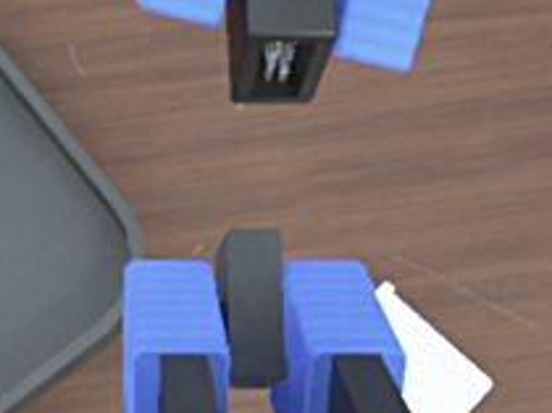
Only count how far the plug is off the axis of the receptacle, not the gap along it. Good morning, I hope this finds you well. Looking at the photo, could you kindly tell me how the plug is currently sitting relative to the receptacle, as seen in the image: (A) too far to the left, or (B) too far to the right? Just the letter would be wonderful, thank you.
A
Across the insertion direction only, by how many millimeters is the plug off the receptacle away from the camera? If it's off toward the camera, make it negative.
-1.6 mm
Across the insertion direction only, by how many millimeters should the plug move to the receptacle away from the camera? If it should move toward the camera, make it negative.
+1.6 mm
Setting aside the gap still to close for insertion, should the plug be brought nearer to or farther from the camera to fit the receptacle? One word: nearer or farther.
farther
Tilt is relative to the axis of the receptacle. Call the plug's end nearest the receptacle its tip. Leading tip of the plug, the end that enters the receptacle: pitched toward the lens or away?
Toward the lens
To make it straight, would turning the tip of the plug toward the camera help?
No
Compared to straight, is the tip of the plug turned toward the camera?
Yes
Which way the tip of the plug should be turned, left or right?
It should be turned to the left.
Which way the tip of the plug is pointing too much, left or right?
It points too much to the right.
